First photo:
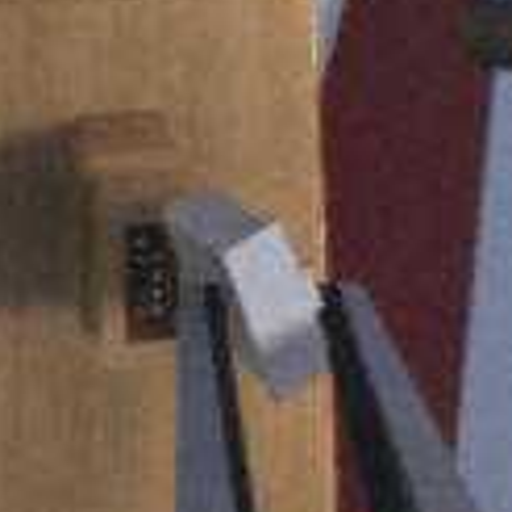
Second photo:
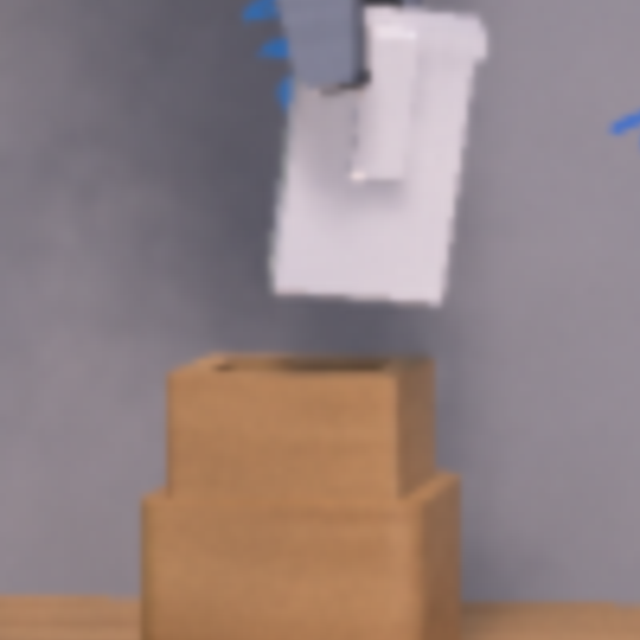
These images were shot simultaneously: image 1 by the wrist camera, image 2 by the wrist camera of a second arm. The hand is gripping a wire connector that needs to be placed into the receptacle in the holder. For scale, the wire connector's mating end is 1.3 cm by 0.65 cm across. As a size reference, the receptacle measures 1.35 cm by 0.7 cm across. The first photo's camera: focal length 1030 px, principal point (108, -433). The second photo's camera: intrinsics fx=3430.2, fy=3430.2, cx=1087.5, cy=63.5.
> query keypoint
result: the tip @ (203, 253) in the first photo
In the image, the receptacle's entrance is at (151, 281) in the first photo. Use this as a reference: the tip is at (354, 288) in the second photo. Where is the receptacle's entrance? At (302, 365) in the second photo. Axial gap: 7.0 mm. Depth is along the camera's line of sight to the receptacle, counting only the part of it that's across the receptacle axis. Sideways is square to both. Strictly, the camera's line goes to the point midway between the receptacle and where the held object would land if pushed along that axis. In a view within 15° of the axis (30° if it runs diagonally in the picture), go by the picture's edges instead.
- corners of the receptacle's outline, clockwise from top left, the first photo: (122, 224), (176, 220), (179, 338), (124, 343)
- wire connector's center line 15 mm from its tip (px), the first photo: (252, 290)
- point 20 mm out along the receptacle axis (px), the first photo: (183, 375)
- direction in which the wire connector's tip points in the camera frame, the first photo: [-0.27, 0.33, 0.90]
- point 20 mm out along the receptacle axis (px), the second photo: (300, 119)
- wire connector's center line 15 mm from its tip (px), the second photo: (378, 105)
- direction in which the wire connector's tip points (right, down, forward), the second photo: [-0.17, 0.97, 0.19]
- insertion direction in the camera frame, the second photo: [0.00, 1.00, 0.05]
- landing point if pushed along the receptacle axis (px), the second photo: (355, 375)
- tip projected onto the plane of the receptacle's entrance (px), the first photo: (191, 228)

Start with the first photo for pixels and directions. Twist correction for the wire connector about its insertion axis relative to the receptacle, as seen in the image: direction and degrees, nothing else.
clockwise 20.2°

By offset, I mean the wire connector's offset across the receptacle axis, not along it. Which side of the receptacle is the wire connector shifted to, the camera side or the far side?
The camera side, 3 mm.

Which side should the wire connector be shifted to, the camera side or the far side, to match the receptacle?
The far side, 3 mm.

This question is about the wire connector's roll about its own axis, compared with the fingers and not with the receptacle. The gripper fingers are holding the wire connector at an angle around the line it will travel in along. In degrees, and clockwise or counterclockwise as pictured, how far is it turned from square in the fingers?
23.0 degrees, counterclockwise

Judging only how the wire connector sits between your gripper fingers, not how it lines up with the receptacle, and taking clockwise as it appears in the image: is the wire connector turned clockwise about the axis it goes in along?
No

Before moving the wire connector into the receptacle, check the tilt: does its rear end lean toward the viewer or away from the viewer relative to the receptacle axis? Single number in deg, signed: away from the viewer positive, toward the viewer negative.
-6.1

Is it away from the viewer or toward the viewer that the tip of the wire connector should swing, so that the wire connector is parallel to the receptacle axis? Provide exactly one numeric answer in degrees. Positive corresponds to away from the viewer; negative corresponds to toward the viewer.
-6.1

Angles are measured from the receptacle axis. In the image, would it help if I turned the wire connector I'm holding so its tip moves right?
Yes

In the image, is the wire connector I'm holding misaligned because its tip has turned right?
No
